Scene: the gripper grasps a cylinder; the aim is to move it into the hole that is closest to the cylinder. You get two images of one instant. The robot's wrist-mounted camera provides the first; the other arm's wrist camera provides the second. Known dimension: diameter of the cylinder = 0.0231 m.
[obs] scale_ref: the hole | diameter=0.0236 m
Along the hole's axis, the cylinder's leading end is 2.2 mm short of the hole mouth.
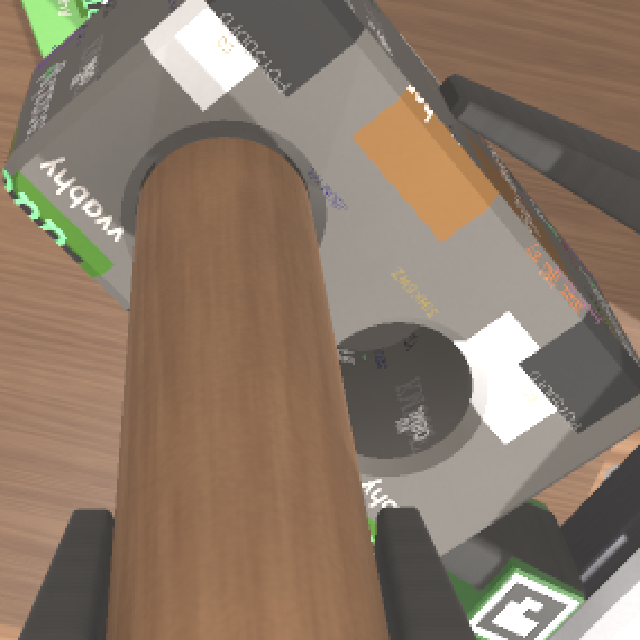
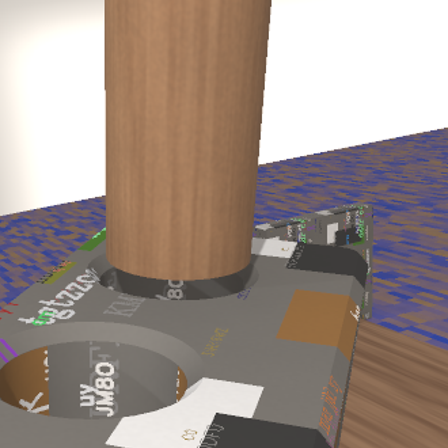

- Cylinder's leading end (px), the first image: (223, 219)
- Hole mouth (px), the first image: (223, 218)
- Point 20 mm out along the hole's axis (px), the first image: (227, 286)
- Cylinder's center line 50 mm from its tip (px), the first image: (235, 430)
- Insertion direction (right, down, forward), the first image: [-0.02, -0.53, 0.85]
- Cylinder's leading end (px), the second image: (177, 255)
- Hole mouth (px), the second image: (172, 269)
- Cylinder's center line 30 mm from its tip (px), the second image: (185, 52)
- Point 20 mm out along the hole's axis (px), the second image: (178, 141)
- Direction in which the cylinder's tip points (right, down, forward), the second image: [0.00, 0.88, 0.48]
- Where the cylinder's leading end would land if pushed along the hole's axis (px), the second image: (177, 268)
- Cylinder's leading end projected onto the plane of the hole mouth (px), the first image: (223, 212)
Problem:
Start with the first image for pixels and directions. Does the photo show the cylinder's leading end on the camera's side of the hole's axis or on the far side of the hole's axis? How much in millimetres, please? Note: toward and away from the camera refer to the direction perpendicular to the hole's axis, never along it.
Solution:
Camera's side, 1 mm
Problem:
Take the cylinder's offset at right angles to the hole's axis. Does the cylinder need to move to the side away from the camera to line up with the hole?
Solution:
Yes
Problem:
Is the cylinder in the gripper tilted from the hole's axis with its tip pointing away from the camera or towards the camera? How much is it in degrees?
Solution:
Towards, 1°
